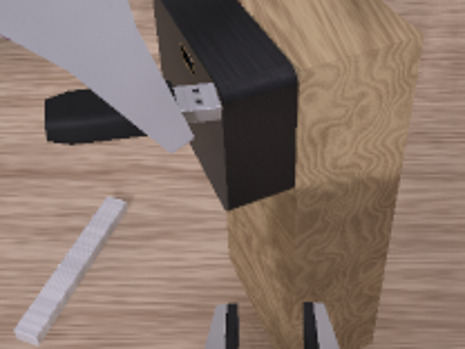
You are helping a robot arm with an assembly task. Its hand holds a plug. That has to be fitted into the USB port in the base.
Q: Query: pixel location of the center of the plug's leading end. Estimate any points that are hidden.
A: (217, 100)

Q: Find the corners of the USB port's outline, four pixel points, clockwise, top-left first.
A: (181, 43), (193, 62), (194, 75), (182, 56)

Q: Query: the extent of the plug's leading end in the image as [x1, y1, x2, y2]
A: [213, 82, 222, 119]

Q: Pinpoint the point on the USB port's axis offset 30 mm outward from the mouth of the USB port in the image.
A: (99, 82)

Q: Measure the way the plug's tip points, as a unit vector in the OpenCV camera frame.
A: [0.97, -0.10, 0.23]

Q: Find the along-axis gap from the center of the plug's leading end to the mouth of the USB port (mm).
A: 3.1

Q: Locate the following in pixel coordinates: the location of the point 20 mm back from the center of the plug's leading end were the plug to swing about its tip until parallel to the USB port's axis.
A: (148, 120)

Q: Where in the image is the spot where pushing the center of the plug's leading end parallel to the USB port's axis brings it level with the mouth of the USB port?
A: (227, 97)

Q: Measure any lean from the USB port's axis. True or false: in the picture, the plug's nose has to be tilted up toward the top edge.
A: True

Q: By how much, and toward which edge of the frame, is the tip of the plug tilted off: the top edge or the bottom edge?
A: 9° toward the bottom edge

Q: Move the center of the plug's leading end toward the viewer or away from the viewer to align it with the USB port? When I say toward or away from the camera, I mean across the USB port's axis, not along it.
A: away
